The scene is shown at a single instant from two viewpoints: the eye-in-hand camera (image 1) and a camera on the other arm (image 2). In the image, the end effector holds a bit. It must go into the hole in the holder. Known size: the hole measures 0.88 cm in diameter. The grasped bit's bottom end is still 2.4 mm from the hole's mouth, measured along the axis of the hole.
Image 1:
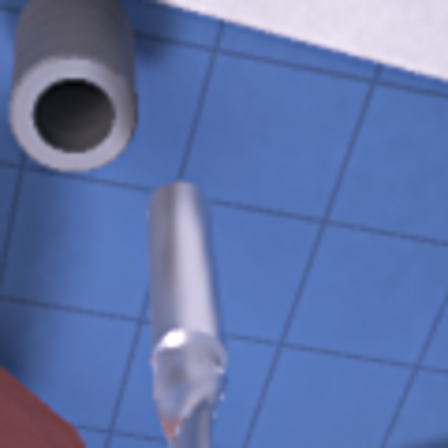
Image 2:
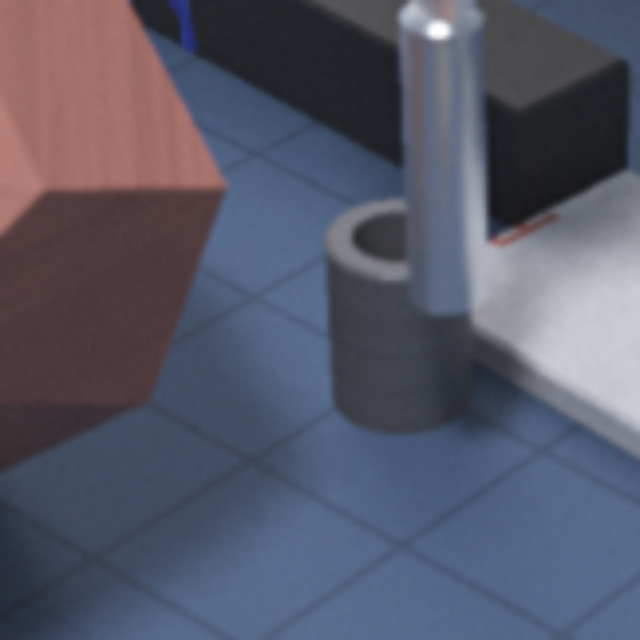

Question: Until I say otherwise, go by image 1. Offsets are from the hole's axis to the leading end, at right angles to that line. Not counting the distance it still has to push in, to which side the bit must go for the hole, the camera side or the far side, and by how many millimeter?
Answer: To the camera side, 10.3 mm.
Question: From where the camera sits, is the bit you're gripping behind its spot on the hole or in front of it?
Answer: Behind
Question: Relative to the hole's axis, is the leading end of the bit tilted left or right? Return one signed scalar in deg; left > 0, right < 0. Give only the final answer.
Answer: -1
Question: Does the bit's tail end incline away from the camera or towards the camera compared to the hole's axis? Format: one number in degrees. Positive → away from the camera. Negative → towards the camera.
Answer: -1
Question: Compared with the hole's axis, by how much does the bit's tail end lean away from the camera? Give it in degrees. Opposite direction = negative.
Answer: -1
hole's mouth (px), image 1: [73, 116]
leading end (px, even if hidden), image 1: [178, 207]
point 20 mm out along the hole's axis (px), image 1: [73, 214]
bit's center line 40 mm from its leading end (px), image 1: [194, 432]
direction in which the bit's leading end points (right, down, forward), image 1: [0.00, -0.64, 0.77]
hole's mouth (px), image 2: [398, 236]
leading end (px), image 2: [448, 300]
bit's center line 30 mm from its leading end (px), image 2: [441, 7]
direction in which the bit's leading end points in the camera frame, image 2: [-0.10, 0.81, 0.58]
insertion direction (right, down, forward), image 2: [-0.11, 0.79, 0.60]
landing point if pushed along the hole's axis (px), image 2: [448, 321]
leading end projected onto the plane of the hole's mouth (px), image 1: [177, 196]
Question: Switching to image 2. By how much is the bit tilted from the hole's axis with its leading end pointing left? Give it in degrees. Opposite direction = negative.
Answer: 0
